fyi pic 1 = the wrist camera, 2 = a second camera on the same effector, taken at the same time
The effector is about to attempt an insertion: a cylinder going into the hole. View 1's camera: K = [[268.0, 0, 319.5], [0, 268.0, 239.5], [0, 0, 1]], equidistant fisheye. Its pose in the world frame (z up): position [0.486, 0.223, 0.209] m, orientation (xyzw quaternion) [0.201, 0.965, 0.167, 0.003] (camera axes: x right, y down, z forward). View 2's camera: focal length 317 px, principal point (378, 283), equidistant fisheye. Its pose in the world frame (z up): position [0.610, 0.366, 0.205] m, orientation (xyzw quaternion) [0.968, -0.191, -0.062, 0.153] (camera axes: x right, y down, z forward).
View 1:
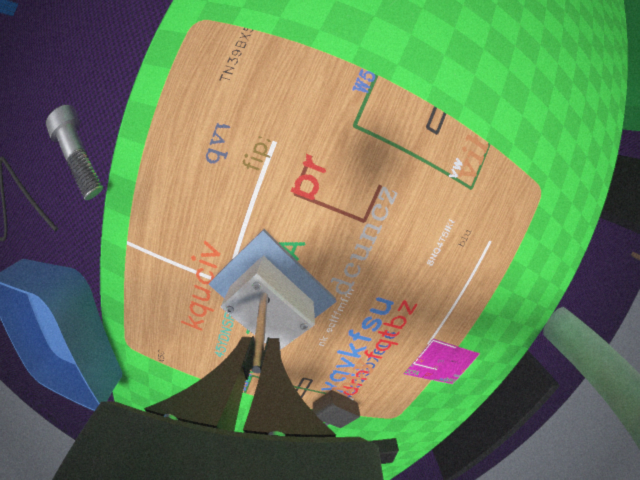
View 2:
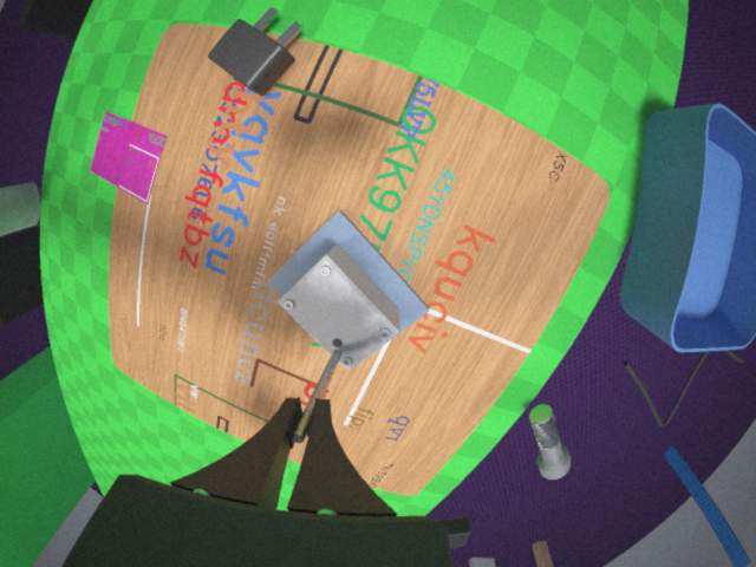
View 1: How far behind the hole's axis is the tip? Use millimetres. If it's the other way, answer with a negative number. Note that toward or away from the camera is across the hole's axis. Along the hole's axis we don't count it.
-4.7
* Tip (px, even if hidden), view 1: (264, 295)
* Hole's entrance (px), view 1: (265, 299)
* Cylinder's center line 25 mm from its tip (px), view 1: (261, 318)
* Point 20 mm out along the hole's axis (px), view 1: (262, 317)
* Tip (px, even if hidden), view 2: (337, 353)
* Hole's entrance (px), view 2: (337, 342)
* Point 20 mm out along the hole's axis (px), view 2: (330, 362)
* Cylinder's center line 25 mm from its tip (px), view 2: (325, 379)
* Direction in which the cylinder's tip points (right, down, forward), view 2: [0.13, -0.32, 0.94]
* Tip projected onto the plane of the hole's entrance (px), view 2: (338, 350)
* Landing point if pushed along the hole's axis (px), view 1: (264, 293)
